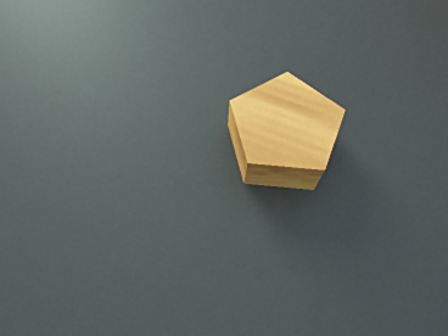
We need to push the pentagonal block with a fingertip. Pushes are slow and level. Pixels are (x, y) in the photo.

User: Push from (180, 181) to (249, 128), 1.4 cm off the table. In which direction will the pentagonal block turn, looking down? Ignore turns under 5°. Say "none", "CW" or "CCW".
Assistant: CW
